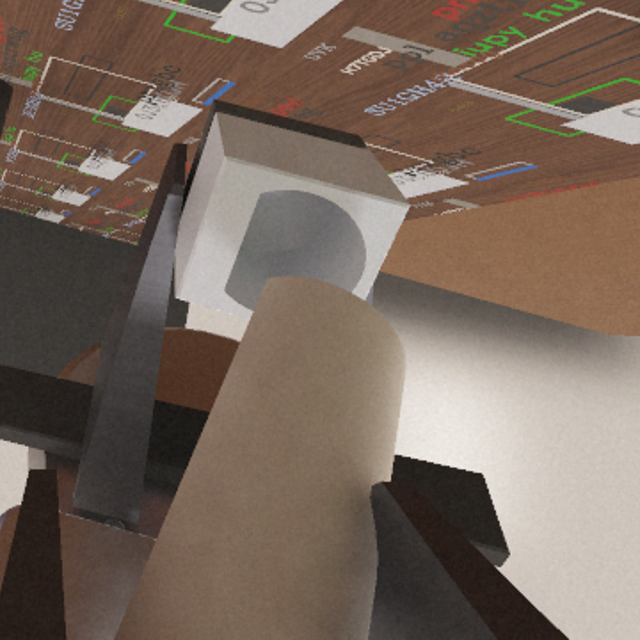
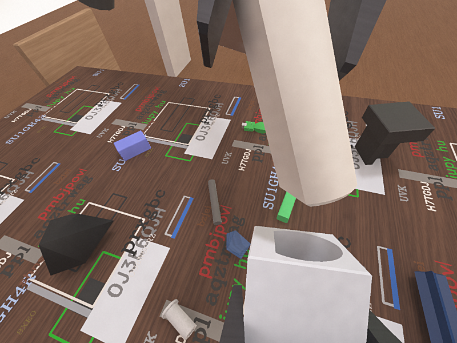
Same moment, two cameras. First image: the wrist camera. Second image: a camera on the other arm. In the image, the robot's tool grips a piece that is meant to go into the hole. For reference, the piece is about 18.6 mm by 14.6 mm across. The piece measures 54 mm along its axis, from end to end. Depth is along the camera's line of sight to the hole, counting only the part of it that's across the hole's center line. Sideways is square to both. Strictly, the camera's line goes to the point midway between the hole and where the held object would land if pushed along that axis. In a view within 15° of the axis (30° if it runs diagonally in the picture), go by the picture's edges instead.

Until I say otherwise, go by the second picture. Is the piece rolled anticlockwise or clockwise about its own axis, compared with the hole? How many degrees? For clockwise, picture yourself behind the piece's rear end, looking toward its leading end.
anticlockwise, 16.0°
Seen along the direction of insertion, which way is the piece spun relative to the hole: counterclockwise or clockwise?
It's spun counterclockwise.
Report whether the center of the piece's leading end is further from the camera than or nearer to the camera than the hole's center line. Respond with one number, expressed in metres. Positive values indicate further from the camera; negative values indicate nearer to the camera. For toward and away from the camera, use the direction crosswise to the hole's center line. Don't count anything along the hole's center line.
-0.002
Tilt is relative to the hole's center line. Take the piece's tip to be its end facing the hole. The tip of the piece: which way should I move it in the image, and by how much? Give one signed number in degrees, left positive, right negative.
15.1°
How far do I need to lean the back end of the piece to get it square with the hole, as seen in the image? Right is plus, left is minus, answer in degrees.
15.1°
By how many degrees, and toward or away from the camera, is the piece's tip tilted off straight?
15.8 degrees, away from the camera.
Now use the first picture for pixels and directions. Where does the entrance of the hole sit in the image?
[285, 256]
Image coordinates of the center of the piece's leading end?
[314, 337]
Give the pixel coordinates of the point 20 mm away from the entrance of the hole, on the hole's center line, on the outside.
[315, 353]
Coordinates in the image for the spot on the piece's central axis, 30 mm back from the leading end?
[242, 575]
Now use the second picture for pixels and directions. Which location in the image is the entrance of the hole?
[298, 243]
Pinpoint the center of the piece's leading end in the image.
[312, 191]
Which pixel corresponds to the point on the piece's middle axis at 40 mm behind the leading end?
[271, 8]
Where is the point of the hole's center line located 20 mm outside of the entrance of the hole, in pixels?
[304, 163]
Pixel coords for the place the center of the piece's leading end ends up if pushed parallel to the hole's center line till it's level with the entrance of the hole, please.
[308, 247]
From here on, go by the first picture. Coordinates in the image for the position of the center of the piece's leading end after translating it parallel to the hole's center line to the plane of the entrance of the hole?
[294, 274]
